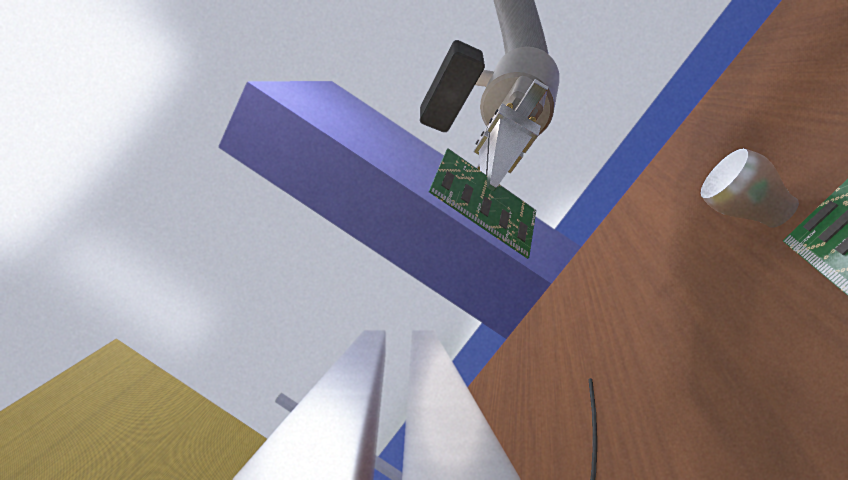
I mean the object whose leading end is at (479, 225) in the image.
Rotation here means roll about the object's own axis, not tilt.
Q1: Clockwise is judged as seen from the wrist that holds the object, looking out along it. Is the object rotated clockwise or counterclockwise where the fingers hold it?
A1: counterclockwise

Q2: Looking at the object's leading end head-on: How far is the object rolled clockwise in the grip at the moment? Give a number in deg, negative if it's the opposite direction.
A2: 7.0

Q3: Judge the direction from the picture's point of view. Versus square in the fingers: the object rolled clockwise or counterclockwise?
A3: clockwise

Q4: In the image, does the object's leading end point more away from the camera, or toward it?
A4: toward

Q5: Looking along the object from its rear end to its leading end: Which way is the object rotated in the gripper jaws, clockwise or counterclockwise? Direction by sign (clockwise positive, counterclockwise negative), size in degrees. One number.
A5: -7.0
